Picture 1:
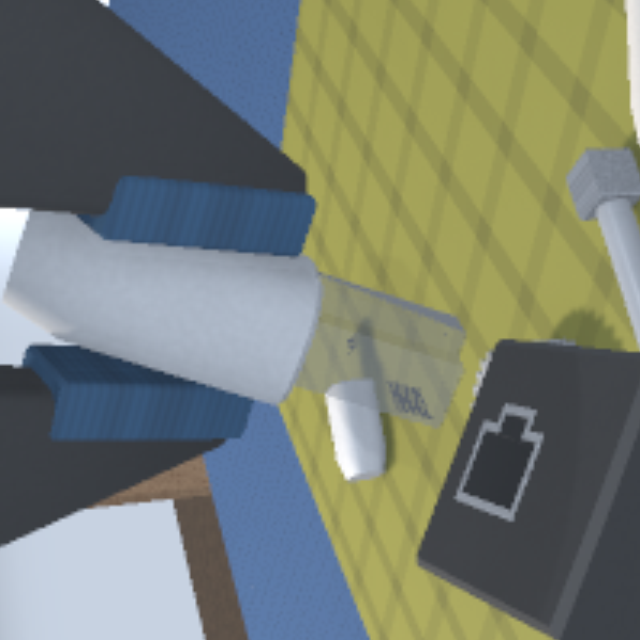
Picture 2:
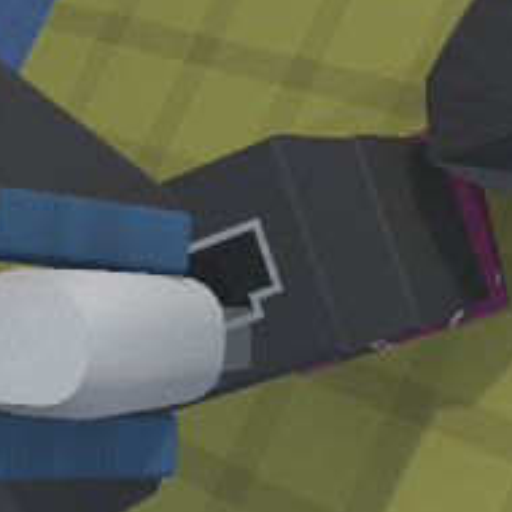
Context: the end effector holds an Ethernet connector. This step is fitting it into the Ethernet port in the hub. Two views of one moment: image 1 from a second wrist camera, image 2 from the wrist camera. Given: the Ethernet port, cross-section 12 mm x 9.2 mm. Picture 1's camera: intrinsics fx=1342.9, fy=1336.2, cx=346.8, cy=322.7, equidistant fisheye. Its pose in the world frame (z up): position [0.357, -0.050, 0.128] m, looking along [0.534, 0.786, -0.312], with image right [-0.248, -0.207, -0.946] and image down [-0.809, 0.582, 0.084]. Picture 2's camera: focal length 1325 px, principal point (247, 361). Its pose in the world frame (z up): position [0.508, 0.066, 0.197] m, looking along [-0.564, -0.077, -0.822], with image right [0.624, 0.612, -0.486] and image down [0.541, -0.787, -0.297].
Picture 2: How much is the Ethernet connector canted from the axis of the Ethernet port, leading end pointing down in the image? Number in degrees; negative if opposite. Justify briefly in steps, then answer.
Leading end at (202, 335)
30 mm back along its center line: (83, 341)
If it were straight, that would be at (65, 374)
The difference has a component of 28.1 px up in the image
At about 11.08 px/mm, that's 28.1 / 11.08 = 2.5 mm
Its tail end leans asin(2.5 / 30) = 5° that way, so its leading end points down in the image
Answer: +5
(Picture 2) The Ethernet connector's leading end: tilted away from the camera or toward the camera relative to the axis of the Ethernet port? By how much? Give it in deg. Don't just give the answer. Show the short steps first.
Leading end at (202, 335)
30 mm back along its center line: (83, 341)
If it were straight, that would be at (65, 374)
The difference has a component of 24.3 px toward the camera
At about 9.57 px/mm, that's 24.3 / 9.57 = 2.5 mm
Its tail end leans asin(2.5 / 30) = 5° that way, so its leading end points away from the camera
Answer: Away, 5 deg
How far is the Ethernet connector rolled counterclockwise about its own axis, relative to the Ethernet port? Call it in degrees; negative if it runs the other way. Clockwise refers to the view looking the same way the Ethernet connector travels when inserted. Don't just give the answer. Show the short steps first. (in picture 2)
Across its leading end, its midline runs from (200, 375) to (203, 296)
Matched to the Ethernet port, that would run from (213, 373) to (190, 298)
So it's rolled about 20° clockwise
Answer: -20
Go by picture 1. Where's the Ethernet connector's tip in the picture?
(442, 376)
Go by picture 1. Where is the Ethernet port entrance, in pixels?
(497, 468)
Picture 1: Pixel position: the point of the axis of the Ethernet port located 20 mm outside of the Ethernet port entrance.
(320, 400)
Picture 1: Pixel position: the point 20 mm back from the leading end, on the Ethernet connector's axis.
(248, 315)
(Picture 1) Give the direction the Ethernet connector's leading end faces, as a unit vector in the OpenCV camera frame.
[0.93, 0.29, 0.22]
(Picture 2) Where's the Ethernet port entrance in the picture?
(219, 273)
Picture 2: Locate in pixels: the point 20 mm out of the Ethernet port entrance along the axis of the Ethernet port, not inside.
(141, 287)
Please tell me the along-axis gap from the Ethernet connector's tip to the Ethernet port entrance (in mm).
9.3 mm
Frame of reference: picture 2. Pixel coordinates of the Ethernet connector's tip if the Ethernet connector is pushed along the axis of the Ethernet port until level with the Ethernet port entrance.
(234, 326)
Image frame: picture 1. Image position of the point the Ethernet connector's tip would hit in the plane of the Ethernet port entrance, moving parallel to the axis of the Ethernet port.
(521, 408)
